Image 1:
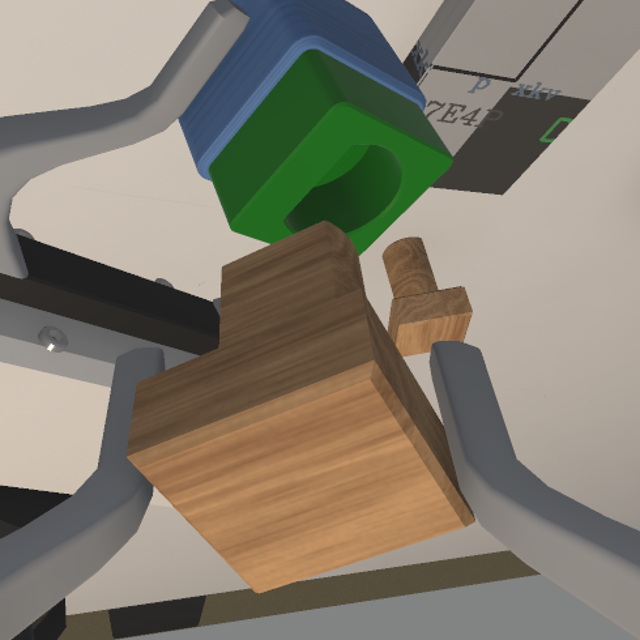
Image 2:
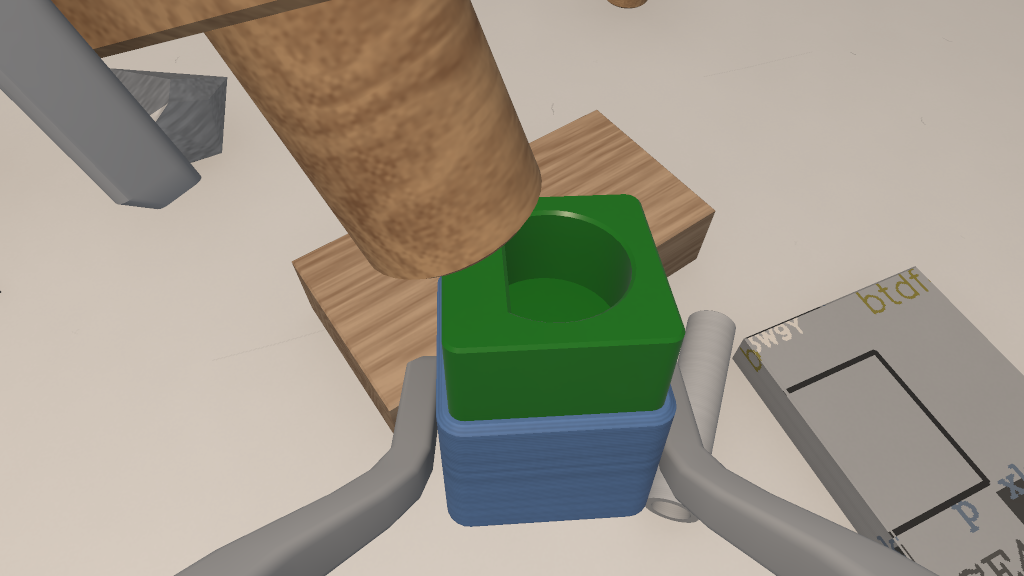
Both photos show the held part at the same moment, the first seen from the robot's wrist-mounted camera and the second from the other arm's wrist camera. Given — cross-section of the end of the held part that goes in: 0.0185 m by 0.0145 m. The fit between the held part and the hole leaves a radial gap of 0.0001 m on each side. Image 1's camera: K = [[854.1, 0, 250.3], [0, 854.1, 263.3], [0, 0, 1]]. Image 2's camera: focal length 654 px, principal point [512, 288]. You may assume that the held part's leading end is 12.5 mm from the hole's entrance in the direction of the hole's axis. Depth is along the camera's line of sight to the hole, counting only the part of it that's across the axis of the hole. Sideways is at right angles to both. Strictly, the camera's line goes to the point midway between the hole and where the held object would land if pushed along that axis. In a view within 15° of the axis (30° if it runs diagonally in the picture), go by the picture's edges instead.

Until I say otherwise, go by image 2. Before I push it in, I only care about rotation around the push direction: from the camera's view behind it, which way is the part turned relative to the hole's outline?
Clockwise

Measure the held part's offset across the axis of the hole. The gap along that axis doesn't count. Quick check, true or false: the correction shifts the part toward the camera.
False

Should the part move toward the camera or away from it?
away

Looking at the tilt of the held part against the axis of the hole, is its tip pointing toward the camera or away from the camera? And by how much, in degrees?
away, 1 degree

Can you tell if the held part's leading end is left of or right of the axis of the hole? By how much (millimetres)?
left, 10.5 mm

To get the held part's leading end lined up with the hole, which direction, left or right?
right

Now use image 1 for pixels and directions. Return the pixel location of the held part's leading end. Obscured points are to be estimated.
[290, 268]

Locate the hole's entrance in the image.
[344, 195]

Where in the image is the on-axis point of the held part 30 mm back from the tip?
[303, 437]

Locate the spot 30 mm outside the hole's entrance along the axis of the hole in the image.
[428, 357]

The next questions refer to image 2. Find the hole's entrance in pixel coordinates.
[552, 261]

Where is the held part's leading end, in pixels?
[453, 214]

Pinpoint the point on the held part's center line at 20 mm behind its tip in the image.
[346, 20]

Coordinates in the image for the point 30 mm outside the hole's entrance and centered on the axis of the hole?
[571, 0]

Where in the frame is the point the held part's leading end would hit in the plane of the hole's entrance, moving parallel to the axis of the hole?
[459, 304]

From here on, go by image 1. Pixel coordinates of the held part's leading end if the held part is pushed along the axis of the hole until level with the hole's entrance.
[262, 203]

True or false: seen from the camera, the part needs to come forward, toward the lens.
False

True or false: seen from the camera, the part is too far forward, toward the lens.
True
